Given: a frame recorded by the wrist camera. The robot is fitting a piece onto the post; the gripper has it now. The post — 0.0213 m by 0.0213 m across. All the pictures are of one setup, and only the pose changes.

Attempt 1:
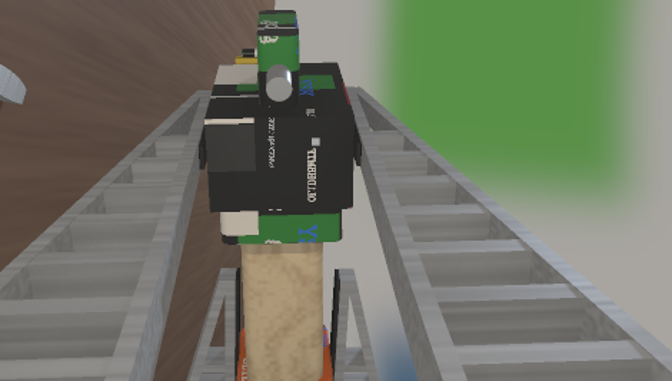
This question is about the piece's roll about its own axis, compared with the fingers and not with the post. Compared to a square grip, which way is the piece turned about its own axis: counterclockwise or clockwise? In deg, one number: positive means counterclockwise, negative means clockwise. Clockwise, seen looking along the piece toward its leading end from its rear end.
0.0
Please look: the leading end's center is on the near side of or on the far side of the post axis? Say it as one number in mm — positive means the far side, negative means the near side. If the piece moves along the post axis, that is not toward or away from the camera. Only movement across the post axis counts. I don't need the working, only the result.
0.0
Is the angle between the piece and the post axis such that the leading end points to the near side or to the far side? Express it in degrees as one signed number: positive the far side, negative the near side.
0.0

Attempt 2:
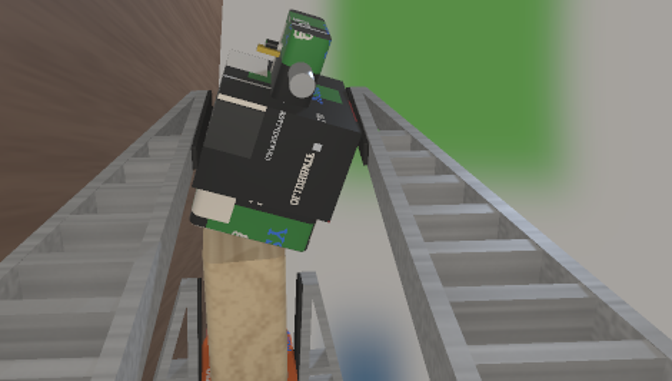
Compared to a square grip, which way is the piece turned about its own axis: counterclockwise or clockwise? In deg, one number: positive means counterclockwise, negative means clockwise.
0.4
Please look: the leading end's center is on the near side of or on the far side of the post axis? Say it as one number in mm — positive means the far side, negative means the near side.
0.1
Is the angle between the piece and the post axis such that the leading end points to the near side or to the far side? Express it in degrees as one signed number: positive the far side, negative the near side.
-1.1

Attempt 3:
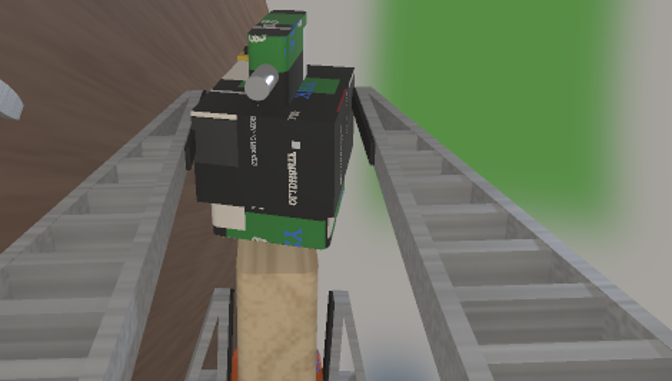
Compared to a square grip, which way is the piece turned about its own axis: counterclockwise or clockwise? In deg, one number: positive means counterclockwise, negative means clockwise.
-14.4
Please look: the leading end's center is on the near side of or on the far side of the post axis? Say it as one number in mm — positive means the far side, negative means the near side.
1.1
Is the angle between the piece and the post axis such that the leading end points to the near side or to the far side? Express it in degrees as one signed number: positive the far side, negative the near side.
2.4

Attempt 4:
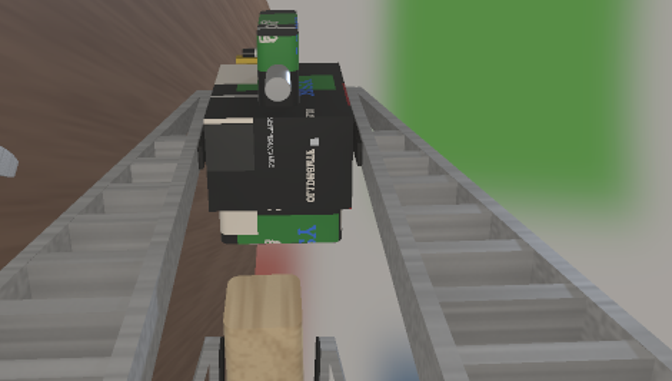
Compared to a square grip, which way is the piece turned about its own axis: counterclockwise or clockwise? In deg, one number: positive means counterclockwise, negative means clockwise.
-1.0
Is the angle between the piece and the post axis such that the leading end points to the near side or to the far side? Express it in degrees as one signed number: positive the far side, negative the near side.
1.7

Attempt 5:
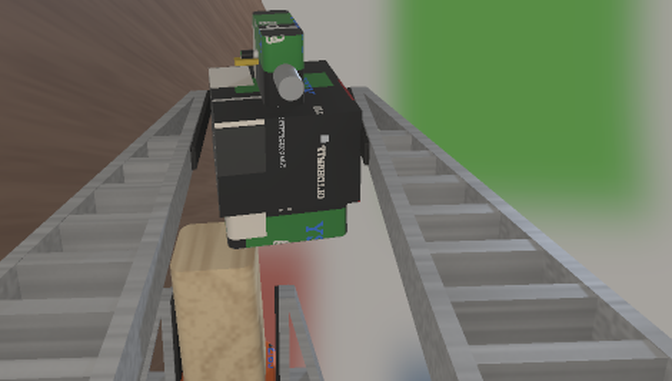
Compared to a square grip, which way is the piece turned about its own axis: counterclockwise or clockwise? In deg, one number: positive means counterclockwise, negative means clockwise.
8.4
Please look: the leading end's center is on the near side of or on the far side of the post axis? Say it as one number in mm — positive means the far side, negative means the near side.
1.8
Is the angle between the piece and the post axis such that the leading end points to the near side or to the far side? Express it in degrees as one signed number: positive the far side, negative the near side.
2.8

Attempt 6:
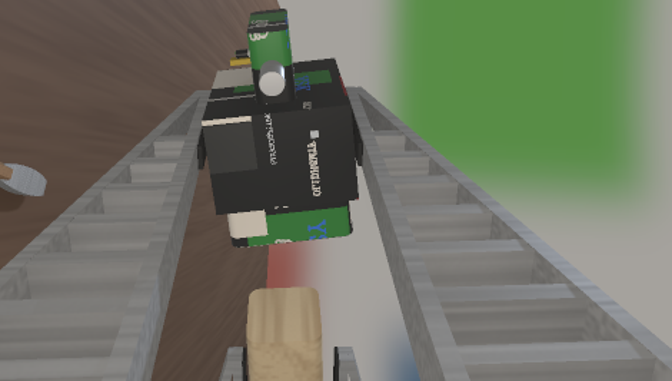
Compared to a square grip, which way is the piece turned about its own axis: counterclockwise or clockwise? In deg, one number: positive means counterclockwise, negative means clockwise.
-0.1
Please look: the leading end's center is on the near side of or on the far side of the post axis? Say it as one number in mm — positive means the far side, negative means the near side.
-5.2
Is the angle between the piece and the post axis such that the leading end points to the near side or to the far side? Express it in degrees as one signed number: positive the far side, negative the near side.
-1.6

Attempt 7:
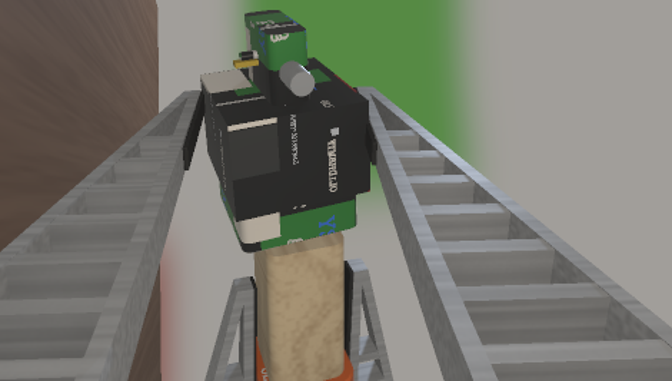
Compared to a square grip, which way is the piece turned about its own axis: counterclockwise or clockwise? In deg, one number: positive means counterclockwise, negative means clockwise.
16.5
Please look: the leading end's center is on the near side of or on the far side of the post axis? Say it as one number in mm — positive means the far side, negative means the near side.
-0.7
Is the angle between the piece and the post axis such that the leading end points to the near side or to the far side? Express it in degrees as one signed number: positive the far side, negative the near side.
1.0

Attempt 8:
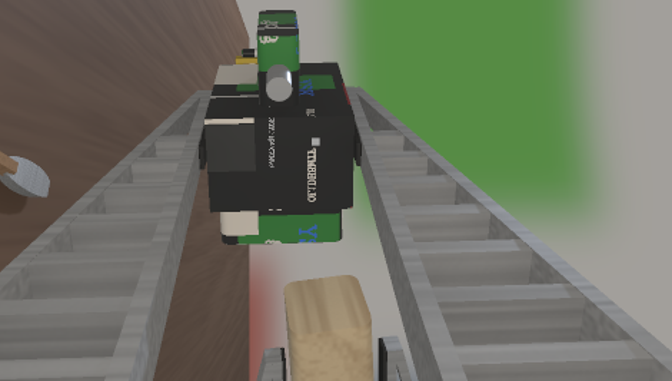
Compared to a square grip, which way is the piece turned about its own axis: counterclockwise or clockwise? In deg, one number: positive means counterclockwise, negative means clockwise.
0.0
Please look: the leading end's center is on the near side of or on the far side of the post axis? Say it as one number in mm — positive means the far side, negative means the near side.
5.2
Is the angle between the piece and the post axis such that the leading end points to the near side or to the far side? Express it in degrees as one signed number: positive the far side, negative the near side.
4.1
